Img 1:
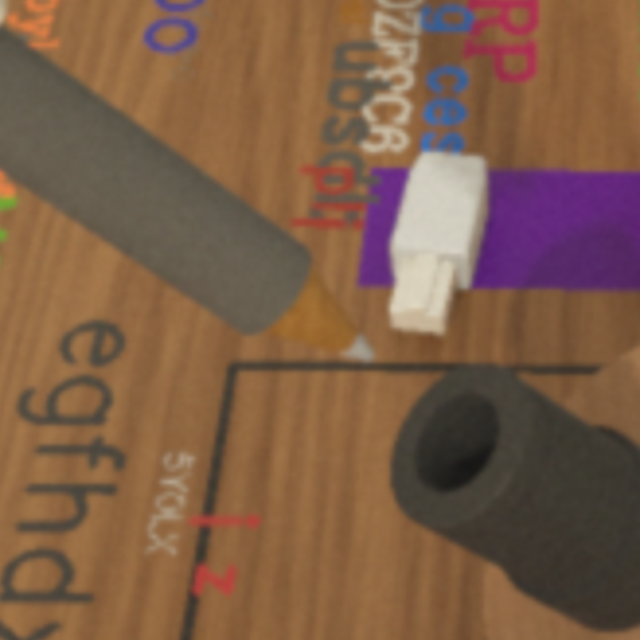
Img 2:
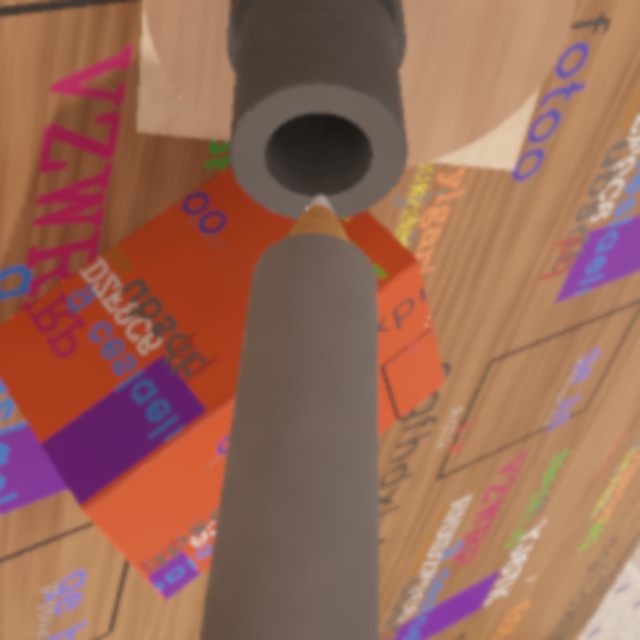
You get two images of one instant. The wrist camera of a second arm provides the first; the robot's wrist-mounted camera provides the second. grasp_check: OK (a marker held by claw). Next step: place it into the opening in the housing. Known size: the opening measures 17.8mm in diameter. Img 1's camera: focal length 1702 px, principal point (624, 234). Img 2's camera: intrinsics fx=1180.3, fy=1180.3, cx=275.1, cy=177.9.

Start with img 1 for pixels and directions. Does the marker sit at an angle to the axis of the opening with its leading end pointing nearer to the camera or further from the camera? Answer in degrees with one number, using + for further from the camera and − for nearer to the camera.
-9
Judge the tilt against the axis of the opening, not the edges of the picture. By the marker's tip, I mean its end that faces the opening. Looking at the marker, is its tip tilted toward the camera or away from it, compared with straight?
toward
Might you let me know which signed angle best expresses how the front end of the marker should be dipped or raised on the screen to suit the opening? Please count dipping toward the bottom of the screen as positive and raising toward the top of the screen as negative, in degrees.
-3°
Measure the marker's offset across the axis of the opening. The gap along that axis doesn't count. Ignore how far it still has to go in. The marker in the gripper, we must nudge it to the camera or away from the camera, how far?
To the camera, 6.4 mm.
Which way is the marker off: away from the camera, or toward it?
away
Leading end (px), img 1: (370, 356)
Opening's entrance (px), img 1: (456, 442)
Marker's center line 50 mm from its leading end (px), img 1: (123, 184)
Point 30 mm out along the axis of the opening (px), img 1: (334, 368)
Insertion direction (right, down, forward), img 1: [0.56, 0.46, 0.69]
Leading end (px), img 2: (320, 200)
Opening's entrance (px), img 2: (318, 155)
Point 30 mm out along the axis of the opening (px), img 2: (321, 285)
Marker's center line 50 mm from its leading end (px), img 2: (303, 440)
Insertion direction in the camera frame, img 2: [0.02, -0.64, 0.77]
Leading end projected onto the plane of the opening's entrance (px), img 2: (318, 118)
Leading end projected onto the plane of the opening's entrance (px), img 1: (448, 406)
